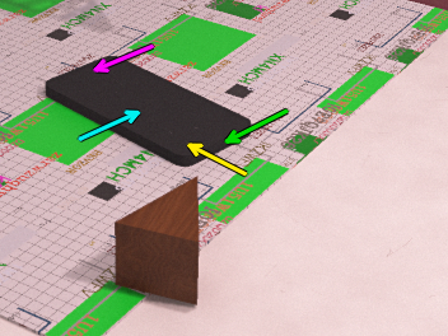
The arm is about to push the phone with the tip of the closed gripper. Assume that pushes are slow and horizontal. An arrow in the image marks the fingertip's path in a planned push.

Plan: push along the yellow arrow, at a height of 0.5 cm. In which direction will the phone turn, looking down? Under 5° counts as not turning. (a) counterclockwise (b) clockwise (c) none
c
